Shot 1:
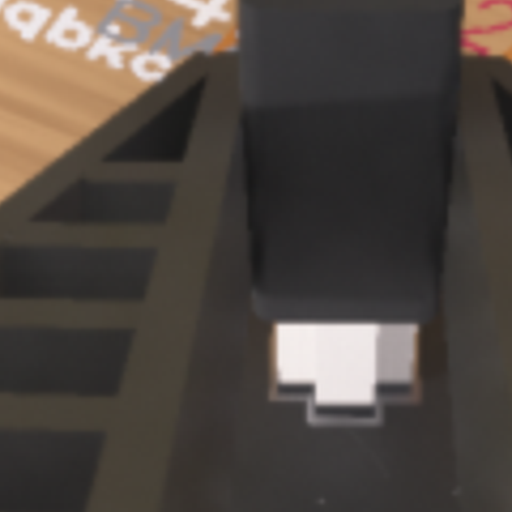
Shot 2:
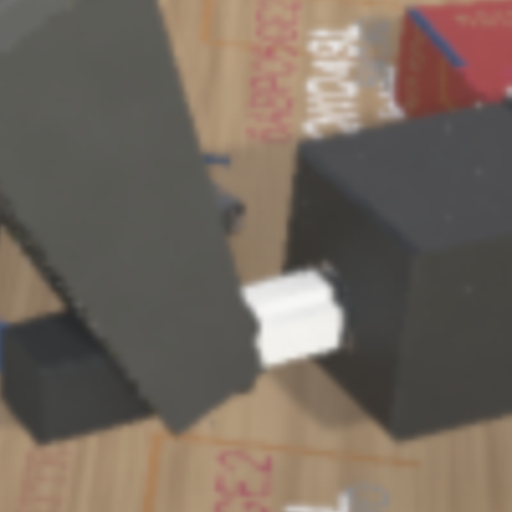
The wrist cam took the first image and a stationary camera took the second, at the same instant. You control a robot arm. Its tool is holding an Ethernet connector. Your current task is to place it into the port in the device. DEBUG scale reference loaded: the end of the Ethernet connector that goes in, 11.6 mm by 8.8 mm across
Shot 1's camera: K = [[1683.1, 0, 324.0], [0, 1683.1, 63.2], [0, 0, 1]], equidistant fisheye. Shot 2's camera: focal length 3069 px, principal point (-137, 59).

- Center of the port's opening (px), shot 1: (344, 361)
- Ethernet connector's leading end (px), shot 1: (345, 352)
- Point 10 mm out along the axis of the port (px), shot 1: (345, 303)
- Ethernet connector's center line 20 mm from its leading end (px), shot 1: (347, 218)
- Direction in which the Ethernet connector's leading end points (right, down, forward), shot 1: [0.00, 0.67, 0.74]
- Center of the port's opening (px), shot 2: (329, 306)
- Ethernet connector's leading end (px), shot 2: (321, 308)
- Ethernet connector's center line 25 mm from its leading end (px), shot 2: (177, 345)
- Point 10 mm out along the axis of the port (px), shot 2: (273, 318)
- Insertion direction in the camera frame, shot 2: [0.92, -0.16, 0.37]
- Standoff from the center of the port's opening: 1.5 mm
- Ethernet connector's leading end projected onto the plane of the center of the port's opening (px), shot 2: (329, 306)
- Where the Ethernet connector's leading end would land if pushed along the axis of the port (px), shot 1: (345, 360)

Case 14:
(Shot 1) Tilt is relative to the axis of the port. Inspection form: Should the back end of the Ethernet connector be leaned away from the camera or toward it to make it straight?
The back end should be leaned 2° toward the camera.

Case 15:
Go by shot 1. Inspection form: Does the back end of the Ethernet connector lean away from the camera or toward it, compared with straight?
The back end leans 2° away from the camera.
